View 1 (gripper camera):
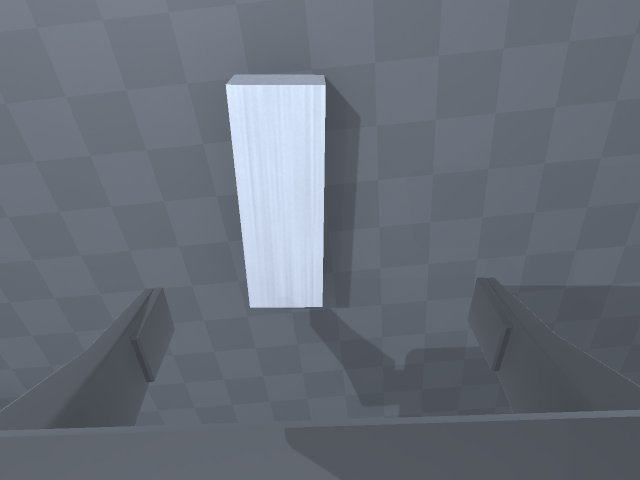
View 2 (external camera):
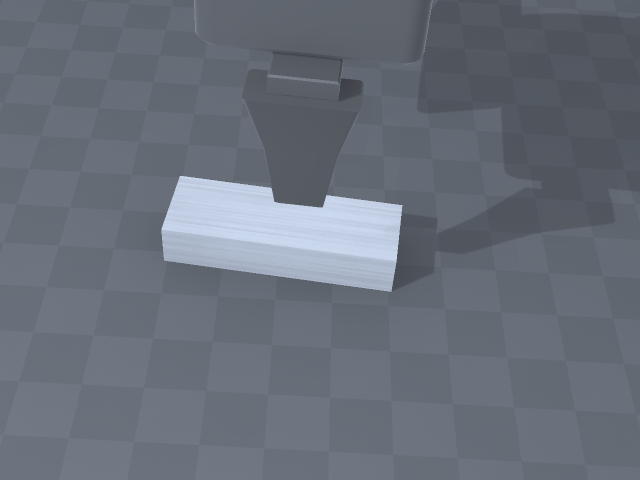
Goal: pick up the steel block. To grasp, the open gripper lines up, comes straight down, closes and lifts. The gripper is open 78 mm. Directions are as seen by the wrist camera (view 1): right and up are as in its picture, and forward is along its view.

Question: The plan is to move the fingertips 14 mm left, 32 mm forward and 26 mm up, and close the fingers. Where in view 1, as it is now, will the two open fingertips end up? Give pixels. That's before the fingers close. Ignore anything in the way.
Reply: [163, 214] and [394, 207]

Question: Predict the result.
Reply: It's held firmly, and lifts cleanly.

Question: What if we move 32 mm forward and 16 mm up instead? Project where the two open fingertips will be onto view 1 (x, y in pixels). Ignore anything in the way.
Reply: [204, 245] and [436, 238]

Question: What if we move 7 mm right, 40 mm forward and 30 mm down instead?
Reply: [230, 375] and [448, 368]

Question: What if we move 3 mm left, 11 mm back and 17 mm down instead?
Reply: [141, 389] and [477, 378]

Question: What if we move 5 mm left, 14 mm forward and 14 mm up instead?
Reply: [169, 252] and [436, 244]

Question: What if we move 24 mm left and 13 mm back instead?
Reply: [42, 317] and [385, 306]

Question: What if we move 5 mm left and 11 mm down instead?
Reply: [148, 352] and [450, 342]
